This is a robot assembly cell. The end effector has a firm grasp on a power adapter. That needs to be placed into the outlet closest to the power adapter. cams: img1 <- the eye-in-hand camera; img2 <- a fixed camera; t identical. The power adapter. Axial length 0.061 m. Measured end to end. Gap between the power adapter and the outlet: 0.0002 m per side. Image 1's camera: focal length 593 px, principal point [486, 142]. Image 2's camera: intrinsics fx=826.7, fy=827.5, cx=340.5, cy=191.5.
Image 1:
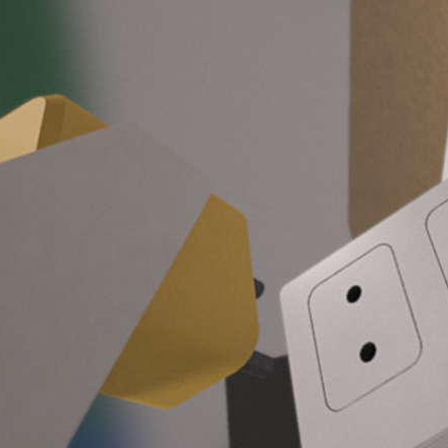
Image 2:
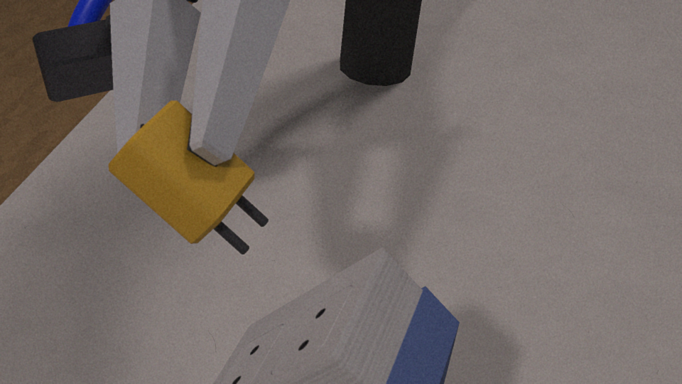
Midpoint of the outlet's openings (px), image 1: [360, 322]
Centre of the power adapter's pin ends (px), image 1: [262, 327]
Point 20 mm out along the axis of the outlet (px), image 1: [314, 301]
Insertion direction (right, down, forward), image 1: [0.44, 0.49, 0.75]
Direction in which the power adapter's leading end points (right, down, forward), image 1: [0.37, 0.54, 0.76]
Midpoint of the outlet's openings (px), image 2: [312, 328]
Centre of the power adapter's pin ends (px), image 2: [256, 237]
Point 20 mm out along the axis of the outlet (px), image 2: [277, 294]
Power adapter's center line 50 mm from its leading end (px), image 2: [162, 151]
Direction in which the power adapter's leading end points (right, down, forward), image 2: [0.72, 0.68, 0.16]
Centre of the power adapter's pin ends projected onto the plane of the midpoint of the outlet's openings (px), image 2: [324, 306]
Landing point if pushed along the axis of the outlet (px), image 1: [370, 366]
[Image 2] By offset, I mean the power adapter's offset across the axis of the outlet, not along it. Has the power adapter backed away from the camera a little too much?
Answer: Yes
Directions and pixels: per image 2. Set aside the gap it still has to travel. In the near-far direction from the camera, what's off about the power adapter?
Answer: It's too far from the camera.
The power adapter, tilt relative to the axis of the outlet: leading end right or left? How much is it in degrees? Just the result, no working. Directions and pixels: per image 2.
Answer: Right, 3°
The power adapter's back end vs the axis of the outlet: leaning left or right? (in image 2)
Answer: Left
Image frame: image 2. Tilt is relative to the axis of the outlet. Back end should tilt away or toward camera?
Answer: toward
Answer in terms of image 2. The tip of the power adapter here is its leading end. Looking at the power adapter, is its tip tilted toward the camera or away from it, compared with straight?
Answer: toward
